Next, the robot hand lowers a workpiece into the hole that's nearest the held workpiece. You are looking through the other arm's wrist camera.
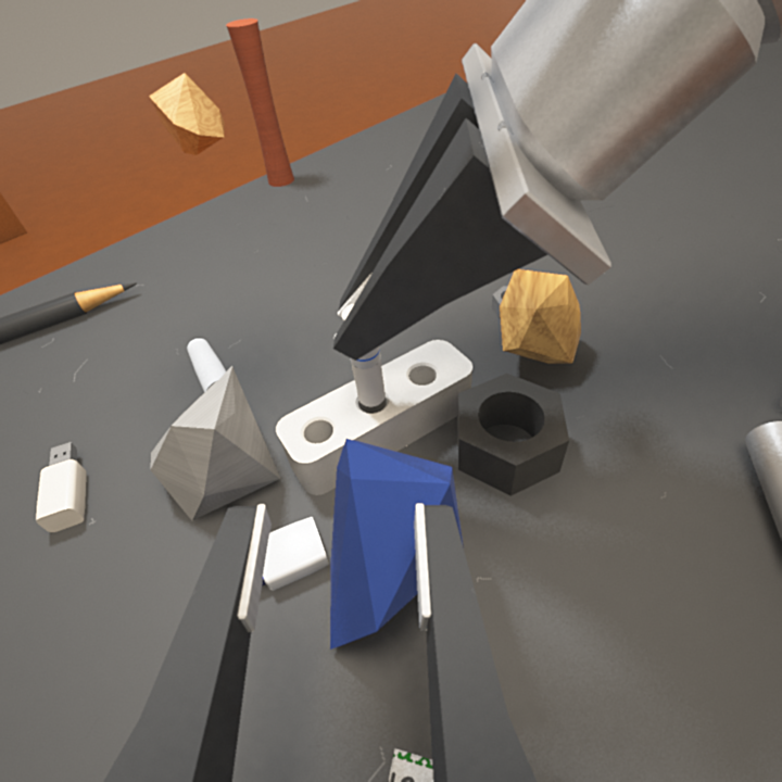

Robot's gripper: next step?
It's lined up and straight, so guide it straight in.
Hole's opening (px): (372, 400)
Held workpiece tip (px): (372, 397)
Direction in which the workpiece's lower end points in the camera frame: [0.09, 0.67, 0.73]
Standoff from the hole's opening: 2 mm
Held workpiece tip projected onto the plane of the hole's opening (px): (372, 400)
